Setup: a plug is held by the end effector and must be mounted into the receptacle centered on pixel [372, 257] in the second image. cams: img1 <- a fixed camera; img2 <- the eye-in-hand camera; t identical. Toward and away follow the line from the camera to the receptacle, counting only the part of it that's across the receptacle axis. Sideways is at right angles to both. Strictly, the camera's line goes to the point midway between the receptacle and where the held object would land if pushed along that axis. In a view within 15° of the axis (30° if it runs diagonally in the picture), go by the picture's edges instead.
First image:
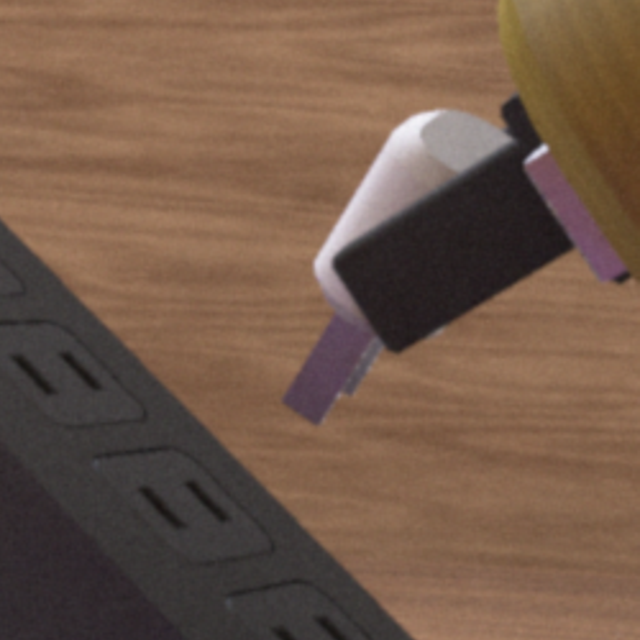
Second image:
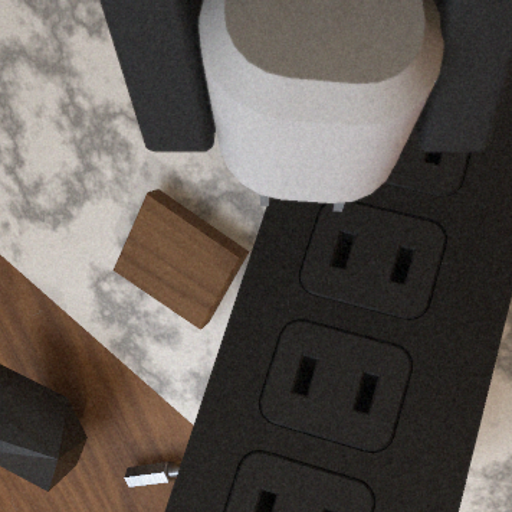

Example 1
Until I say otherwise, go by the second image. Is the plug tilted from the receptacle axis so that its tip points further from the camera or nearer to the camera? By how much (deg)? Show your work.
Tip at (302,192)
30 mm back along its center line: (315,95)
If it were straight, that would be at (278,73)
The difference has a component of 22.5 px nearer to the camera
At about 7.16 px/mm, that's 22.5 / 7.16 = 3.1 mm
Its back end leans asin(3.1 / 30) = 6° that way, so its tip points further from the camera
So: 6° further

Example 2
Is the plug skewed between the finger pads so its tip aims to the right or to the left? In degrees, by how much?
5° left

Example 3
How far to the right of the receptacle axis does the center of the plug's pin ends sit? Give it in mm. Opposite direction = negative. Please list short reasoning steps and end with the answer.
Tip at (302,192), receptacle at (372,257)
Gap along the axis ≈ 19.7 mm
Pushed straight in, it lands at (311,238)
Its miss has a component of 60.3 px to the left
Scale that way ≈ 4.82 px/mm
Offset = 60.3 / 4.82 = 12.5 mm
So: -12.5

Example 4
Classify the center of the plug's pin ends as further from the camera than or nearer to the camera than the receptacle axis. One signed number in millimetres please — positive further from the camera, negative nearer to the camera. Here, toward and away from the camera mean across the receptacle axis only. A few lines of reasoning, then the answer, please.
The second image: tip at (302,192), receptacle at (372,257)
The first image: tip at (316,398), receptacle at (185,504)
Let g be the gap along the axis, d the offset away from the second image's camera, and s the offset to the right in the second image
s ≈ -12.5 mm
In the second image it looks 10.5 mm out along the axis: 0.37 g + 0.92 d + 0.13 s = 10.5
In the first image it looks 23.0 mm out along the axis: 0.92 g - 0.39 s = 23.0
Solving: g = 19.7 mm, d = 5.3 mm
So: 5.3

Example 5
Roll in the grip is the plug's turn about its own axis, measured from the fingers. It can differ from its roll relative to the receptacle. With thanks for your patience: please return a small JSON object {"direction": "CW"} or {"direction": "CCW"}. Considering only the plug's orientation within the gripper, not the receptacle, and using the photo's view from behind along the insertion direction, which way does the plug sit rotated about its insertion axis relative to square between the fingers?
{"direction": "CW"}

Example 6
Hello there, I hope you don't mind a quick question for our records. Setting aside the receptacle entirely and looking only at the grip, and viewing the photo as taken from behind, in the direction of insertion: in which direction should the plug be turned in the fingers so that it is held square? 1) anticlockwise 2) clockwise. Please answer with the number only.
1

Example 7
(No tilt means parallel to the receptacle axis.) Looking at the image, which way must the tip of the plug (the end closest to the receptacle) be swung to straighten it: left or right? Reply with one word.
right

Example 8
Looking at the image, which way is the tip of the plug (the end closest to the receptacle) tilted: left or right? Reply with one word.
left

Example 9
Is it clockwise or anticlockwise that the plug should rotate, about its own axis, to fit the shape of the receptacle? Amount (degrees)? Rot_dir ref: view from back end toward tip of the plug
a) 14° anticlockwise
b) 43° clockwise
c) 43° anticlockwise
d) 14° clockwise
d

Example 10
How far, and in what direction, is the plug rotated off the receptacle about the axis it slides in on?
14 degrees counterclockwise
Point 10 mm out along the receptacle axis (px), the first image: (226,452)
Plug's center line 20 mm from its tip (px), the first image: (386,288)
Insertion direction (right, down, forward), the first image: [-0.52, 0.73, 0.45]
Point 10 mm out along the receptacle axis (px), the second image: (374,237)
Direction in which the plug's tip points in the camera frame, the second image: [-0.08, 0.10, 0.99]
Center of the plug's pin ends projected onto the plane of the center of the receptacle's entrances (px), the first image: (235,500)
